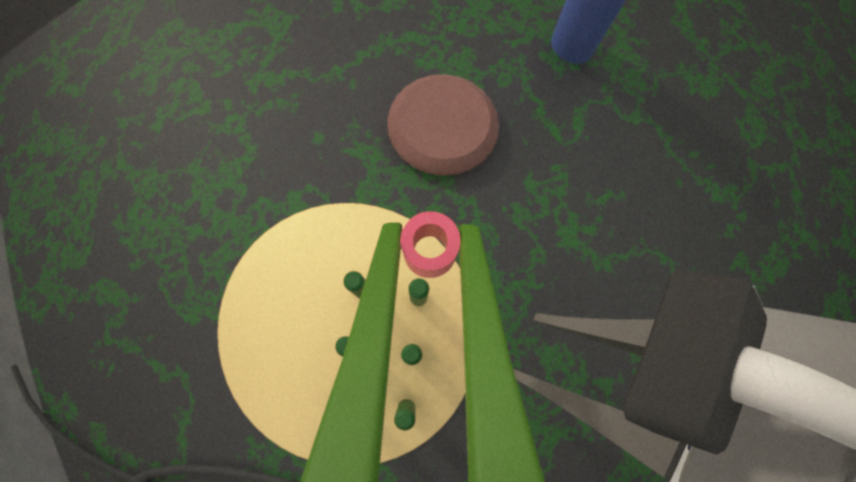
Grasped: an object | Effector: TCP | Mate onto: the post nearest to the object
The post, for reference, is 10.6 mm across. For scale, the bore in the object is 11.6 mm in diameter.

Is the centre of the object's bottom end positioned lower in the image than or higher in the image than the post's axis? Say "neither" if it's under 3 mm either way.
Higher
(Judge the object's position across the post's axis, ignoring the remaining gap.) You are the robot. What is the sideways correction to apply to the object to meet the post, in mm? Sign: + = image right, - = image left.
-3.8 mm
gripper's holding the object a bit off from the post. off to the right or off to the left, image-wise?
to the right
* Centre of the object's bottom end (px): (430, 251)
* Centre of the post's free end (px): (418, 288)
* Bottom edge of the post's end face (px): (418, 294)
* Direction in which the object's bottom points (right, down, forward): [-0.01, 0.20, 0.98]
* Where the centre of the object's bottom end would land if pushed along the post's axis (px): (426, 275)
